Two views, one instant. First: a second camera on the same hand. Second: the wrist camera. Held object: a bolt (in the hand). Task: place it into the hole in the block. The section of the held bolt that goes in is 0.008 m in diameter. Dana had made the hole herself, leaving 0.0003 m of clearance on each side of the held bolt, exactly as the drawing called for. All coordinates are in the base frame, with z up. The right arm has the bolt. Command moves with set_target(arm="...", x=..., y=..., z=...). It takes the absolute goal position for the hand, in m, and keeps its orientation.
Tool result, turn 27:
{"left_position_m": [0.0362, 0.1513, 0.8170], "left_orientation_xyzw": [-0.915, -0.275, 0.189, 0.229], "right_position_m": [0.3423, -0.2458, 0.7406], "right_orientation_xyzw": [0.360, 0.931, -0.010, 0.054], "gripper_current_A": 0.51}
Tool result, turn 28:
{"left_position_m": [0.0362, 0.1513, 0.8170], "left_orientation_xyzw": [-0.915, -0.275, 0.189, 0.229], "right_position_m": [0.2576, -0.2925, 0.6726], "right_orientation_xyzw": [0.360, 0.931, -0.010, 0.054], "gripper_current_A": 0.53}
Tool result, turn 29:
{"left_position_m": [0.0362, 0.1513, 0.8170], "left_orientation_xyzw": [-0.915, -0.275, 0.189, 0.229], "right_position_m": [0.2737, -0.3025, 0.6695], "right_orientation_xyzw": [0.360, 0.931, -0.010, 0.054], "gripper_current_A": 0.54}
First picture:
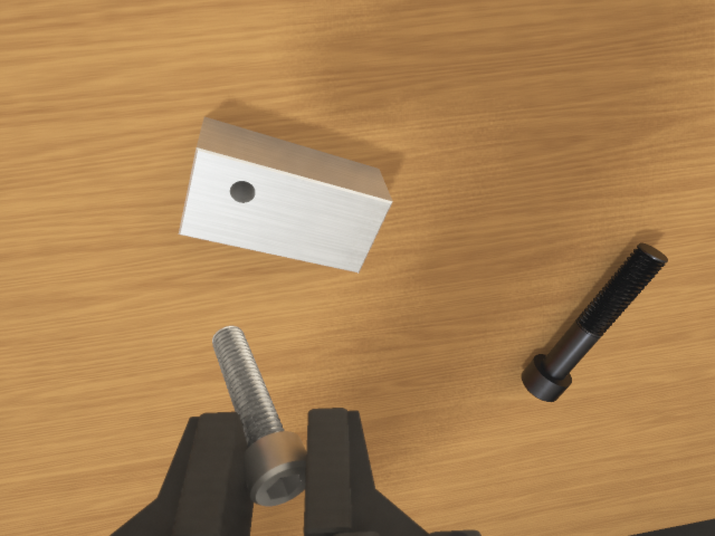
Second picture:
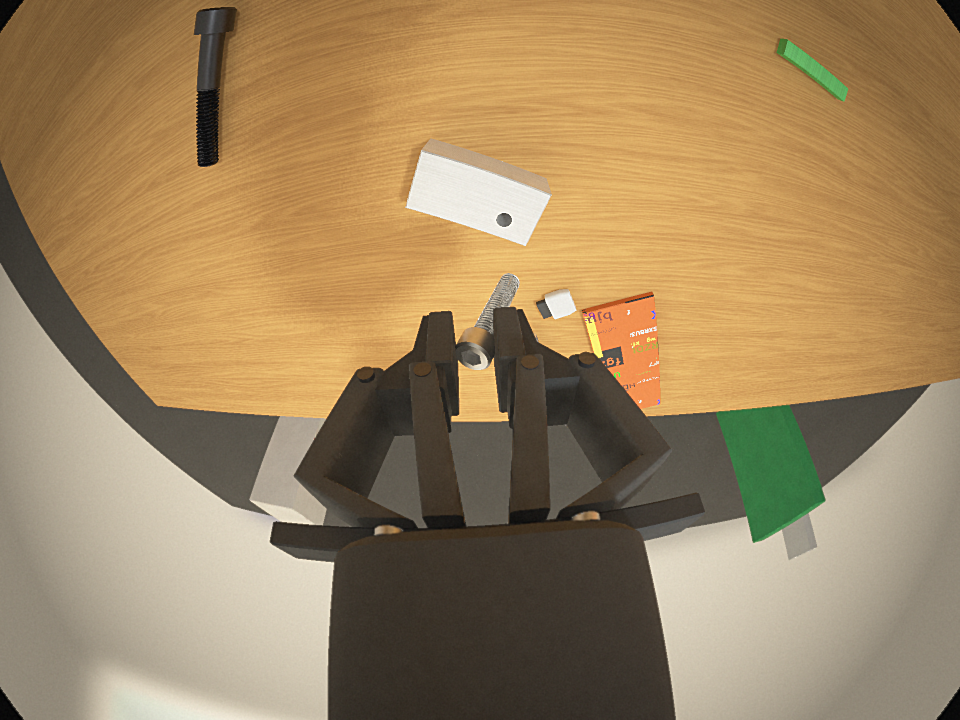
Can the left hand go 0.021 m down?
set_target(arm="left", x=0.0362, y=0.1513, z=0.7960)
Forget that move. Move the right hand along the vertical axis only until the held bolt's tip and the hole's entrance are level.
set_target(arm="right", x=0.2737, y=-0.3025, z=0.6043)
